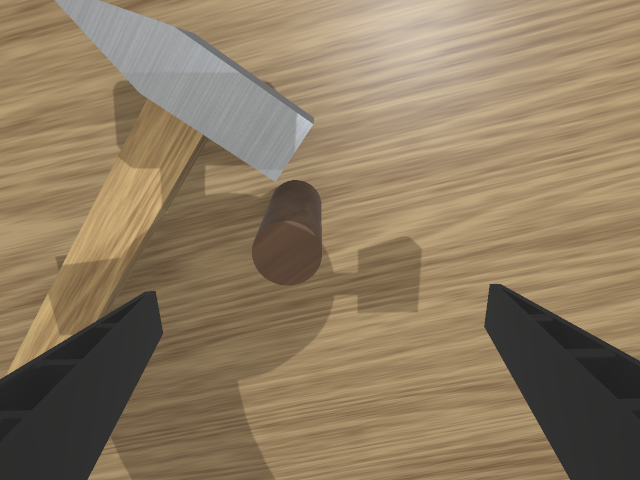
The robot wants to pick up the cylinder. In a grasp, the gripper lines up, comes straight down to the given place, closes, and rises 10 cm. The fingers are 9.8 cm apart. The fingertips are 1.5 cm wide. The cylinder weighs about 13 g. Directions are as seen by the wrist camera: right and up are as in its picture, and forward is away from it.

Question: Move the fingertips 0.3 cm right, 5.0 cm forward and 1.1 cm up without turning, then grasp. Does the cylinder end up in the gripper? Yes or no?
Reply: No
